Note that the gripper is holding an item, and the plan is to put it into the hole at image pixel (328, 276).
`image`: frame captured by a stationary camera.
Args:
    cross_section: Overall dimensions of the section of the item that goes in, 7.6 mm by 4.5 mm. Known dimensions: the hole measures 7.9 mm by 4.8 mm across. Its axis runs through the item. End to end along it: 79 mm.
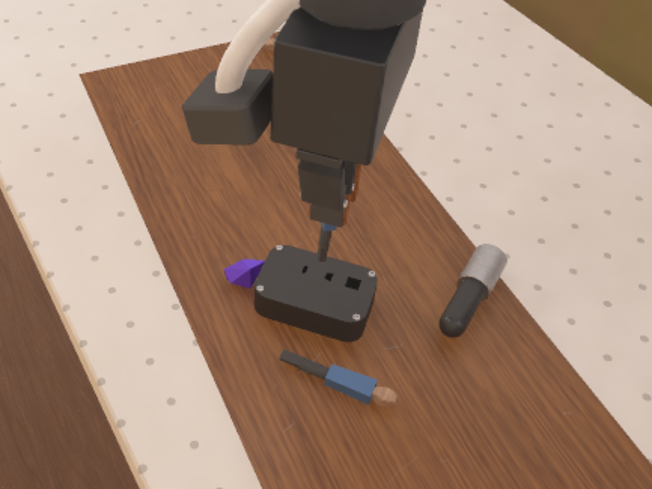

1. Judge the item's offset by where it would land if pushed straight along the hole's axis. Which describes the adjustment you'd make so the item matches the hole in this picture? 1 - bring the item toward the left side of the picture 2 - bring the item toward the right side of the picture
2

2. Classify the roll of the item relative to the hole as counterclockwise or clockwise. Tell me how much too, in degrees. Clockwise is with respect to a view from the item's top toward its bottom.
Can't tell exactly from this view: probably between 17 deg counterclockwise and 60 deg counterclockwise. A closer look or another angle would help.

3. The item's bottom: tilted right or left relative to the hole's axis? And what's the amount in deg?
3 deg left

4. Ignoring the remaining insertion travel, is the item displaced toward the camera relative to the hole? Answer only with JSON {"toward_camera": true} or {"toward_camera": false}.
{"toward_camera": true}

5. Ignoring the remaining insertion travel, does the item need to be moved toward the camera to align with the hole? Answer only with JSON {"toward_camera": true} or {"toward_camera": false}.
{"toward_camera": false}
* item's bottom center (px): [320, 258]
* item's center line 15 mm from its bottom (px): [323, 243]
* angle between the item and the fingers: 3 deg
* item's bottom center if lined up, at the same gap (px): [332, 249]
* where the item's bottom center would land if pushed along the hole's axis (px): [317, 285]
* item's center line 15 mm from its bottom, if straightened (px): [322, 242]
